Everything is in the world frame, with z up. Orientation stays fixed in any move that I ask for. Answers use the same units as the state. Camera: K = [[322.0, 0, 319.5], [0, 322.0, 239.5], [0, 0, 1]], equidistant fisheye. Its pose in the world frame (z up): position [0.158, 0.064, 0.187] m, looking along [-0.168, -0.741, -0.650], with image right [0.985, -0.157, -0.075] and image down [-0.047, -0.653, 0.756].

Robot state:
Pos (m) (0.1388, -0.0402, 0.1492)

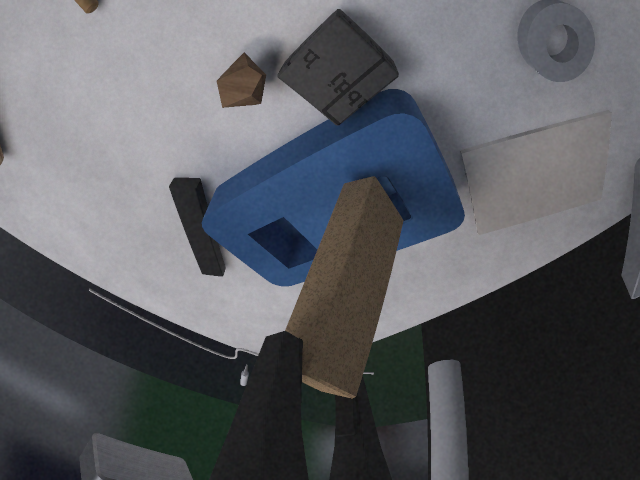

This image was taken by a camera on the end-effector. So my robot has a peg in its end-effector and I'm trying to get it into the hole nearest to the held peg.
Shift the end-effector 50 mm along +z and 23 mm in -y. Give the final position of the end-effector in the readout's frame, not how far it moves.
(0.1388, -0.0632, 0.1992)
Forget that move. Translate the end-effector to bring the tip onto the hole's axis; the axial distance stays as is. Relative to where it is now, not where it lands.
(0.0038, -0.0096, 0.0000)
